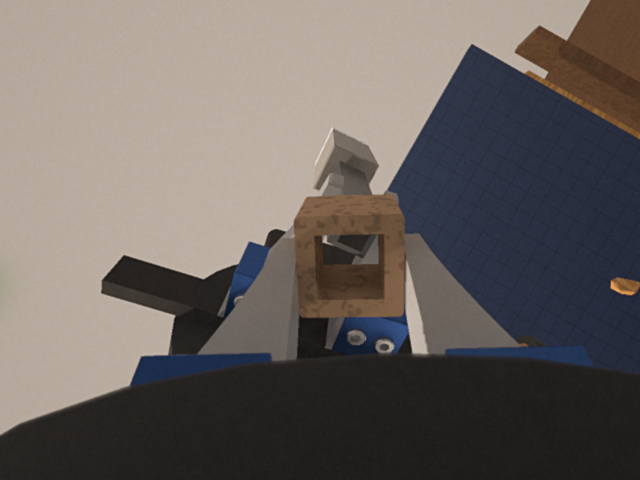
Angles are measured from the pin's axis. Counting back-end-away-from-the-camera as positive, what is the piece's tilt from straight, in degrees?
-5 degrees
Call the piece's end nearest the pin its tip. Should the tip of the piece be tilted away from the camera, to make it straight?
No
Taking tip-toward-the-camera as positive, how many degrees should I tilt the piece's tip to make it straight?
5 degrees
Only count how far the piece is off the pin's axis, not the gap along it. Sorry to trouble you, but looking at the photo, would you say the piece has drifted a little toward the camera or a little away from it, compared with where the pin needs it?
toward
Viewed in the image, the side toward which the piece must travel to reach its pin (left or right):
Right
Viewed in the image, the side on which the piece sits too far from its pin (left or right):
Left
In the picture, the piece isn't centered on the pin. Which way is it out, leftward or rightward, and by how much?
Leftward, 1.1 mm
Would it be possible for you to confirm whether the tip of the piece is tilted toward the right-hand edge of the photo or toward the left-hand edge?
It is tilted toward the right-hand edge.
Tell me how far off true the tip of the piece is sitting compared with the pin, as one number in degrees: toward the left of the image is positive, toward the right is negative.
-2°
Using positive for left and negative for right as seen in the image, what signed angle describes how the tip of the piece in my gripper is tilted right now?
-2°
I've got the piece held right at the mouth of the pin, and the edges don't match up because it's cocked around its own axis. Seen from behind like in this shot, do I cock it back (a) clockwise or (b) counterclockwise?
a
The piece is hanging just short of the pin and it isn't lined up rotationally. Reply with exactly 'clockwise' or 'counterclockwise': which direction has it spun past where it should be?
counterclockwise
